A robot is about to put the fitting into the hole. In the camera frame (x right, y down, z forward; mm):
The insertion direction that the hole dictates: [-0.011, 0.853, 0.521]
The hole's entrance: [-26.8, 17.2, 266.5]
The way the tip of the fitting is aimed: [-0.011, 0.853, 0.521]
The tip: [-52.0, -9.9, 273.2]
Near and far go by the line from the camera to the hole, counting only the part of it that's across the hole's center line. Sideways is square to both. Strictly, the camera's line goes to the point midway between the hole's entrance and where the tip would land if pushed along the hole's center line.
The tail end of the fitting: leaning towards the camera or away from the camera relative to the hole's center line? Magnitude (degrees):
0°
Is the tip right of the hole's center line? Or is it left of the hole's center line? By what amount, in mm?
left, 21.8 mm
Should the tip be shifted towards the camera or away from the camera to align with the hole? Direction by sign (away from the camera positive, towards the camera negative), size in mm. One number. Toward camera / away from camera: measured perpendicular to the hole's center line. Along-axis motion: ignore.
-23.8
